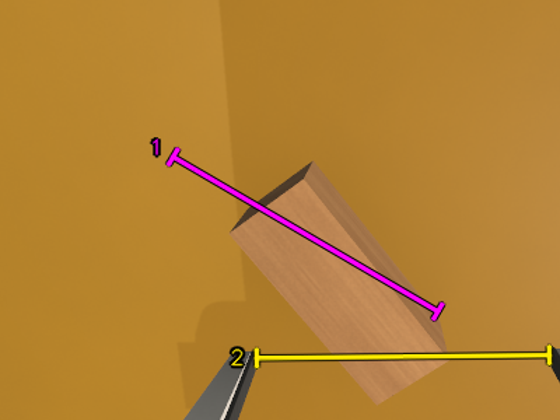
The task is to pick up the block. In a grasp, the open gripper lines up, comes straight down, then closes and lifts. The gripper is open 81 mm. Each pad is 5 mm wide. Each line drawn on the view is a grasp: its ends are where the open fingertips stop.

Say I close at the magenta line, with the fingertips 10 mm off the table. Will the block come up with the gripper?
No
